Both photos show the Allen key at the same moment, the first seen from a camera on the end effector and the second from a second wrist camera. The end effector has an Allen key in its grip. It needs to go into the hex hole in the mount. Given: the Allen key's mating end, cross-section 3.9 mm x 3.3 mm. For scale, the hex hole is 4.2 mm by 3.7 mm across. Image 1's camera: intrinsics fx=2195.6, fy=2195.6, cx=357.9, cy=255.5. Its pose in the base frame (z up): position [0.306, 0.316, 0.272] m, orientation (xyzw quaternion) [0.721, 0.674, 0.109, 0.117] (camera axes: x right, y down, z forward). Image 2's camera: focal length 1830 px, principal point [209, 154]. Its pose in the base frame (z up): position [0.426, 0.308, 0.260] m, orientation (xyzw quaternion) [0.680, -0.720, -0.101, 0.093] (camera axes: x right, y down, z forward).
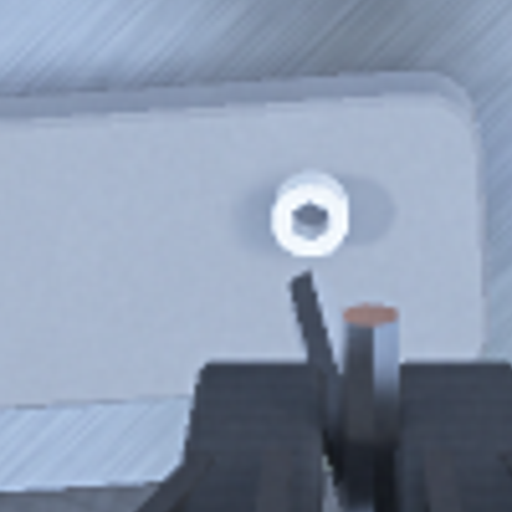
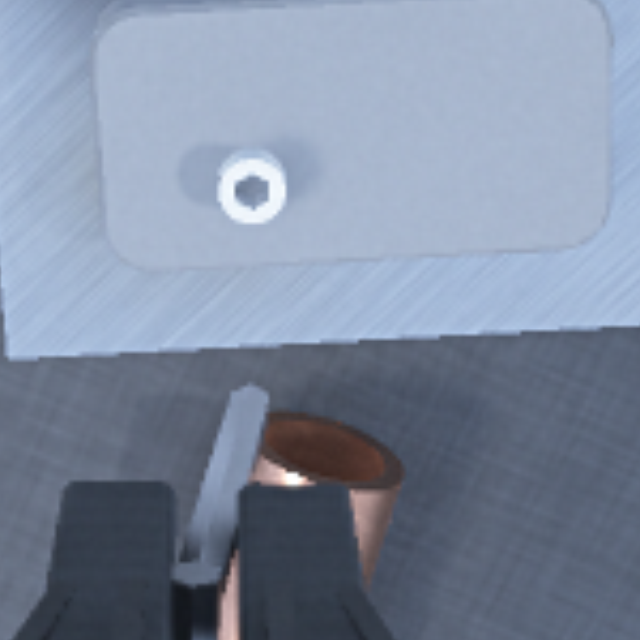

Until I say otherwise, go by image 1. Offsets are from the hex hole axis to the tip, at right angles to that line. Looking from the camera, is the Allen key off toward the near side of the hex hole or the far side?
Near side

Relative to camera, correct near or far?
Far

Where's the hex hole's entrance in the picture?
[310, 221]

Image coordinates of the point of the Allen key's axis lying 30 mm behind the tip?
[356, 460]

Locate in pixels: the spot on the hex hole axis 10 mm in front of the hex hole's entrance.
[308, 254]

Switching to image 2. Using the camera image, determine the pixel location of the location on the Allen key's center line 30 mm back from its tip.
[207, 555]

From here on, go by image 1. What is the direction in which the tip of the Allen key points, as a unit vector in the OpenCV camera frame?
[-0.12, -0.35, 0.93]

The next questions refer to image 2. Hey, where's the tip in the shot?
[250, 403]

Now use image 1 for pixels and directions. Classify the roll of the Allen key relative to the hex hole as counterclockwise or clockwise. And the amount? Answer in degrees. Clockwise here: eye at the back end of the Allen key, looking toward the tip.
Unclear from this view: probably between 16 degrees clockwise and 14 degrees counterclockwise. A closer look or another angle would help.

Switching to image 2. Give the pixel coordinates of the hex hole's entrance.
[252, 191]

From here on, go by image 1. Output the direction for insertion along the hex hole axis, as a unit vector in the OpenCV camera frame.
[0.00, -0.32, 0.95]

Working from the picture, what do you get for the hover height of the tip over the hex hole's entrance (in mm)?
40.3 mm

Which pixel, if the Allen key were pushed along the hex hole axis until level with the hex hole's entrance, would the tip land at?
[318, 151]

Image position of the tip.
[309, 291]

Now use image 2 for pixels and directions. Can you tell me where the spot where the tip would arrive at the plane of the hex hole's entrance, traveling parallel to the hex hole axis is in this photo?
[244, 253]

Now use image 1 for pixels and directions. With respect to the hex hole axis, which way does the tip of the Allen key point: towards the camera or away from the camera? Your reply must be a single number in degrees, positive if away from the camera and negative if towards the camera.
-2

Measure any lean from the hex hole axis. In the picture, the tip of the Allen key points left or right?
left
